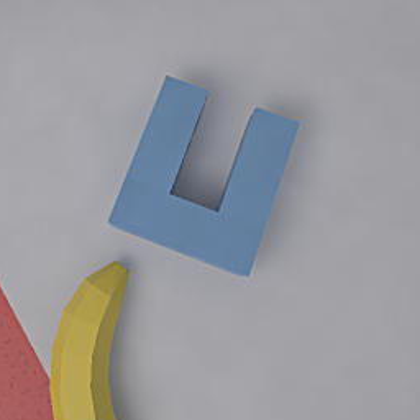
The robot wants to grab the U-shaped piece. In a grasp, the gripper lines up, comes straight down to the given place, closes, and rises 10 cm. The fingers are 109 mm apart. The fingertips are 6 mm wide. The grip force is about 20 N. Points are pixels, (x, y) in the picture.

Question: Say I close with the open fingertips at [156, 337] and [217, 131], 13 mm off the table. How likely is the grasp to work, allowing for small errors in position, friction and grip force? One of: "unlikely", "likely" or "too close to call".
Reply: likely
